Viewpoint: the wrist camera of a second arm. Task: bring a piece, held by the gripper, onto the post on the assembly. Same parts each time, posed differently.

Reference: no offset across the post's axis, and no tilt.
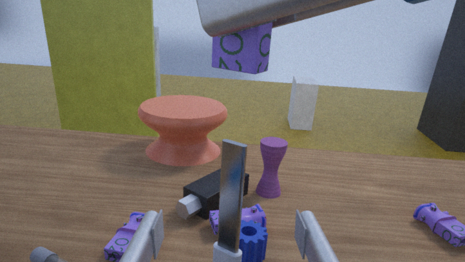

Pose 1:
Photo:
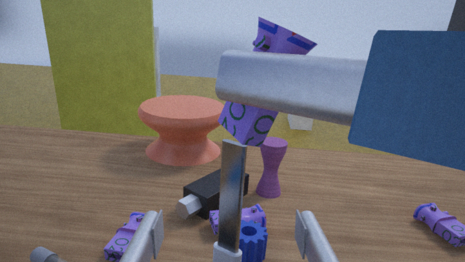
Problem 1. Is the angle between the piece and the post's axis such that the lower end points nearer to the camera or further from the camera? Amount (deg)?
2° nearer
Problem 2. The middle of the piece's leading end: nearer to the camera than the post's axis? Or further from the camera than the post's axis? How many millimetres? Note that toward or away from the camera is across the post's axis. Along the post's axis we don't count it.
4.0 mm nearer
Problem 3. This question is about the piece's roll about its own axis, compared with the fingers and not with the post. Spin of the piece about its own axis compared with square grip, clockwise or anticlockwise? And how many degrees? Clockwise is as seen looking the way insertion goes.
11° clockwise
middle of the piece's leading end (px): [238, 134]
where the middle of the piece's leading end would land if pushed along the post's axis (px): [237, 146]
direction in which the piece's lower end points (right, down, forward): [-0.40, 0.84, 0.37]

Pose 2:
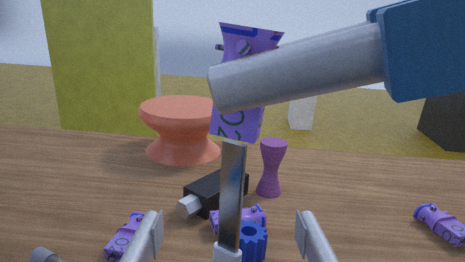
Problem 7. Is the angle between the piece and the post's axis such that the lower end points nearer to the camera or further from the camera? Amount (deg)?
3° nearer
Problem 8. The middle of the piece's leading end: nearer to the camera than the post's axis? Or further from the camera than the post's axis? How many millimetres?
0.1 mm further
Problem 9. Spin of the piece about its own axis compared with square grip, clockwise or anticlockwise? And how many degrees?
0°
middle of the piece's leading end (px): [234, 135]
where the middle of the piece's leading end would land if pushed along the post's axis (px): [233, 142]
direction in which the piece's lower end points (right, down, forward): [-0.15, 0.92, 0.37]

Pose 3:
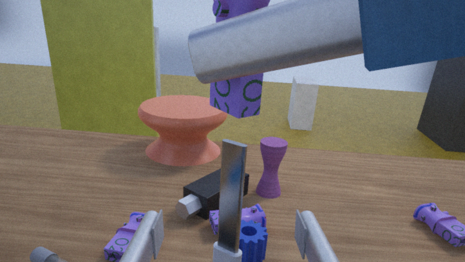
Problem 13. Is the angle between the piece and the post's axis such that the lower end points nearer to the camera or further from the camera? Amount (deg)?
0°
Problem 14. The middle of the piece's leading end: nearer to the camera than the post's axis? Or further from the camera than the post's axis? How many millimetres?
4.7 mm nearer
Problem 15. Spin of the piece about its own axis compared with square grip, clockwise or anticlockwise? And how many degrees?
22° clockwise
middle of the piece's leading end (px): [233, 109]
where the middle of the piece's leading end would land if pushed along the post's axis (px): [231, 147]
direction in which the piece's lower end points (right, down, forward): [-0.05, 0.91, 0.42]

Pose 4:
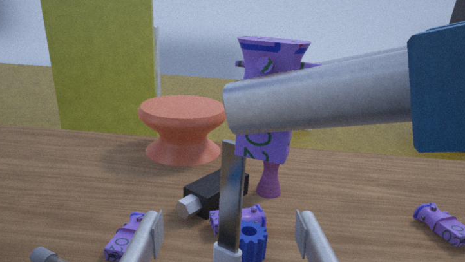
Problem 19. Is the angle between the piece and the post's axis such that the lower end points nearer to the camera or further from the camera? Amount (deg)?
0°
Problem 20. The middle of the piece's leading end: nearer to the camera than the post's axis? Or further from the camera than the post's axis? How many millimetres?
10.3 mm nearer
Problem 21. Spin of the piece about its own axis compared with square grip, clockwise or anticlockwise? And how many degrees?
13° anticlockwise
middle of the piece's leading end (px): [261, 154]
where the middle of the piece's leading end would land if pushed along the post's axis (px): [261, 155]
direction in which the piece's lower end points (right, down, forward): [-0.05, 0.91, 0.42]
